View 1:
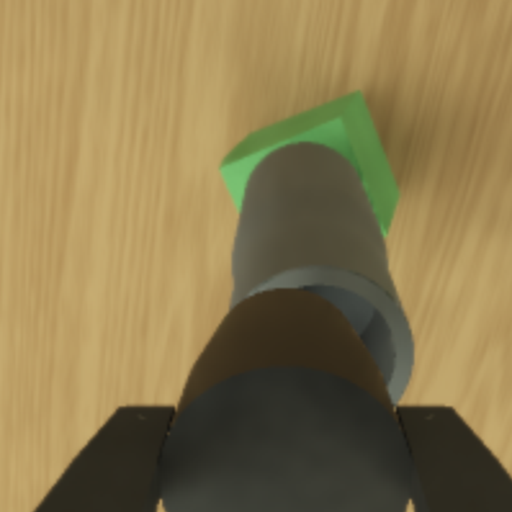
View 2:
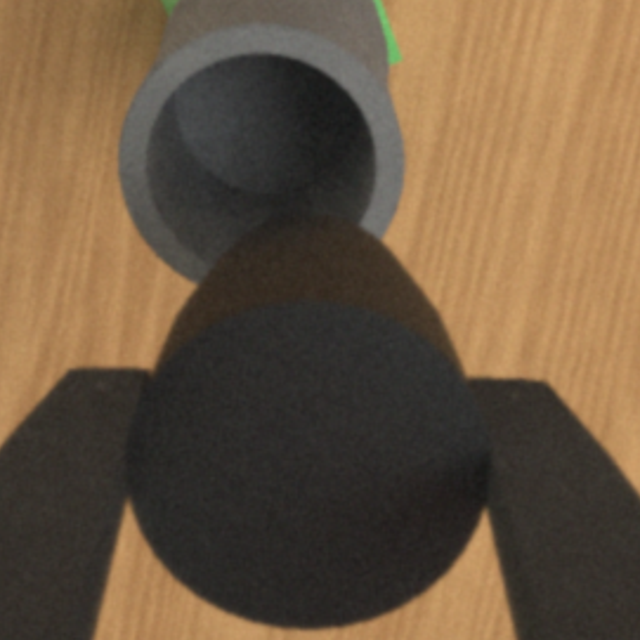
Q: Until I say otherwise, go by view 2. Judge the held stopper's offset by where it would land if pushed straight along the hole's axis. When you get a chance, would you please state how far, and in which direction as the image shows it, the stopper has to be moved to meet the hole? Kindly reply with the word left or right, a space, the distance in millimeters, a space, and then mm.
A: left 5.8 mm

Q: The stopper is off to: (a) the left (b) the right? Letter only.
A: b

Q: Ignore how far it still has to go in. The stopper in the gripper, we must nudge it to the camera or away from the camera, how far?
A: To the camera, 8.7 mm.

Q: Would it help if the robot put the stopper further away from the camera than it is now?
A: No
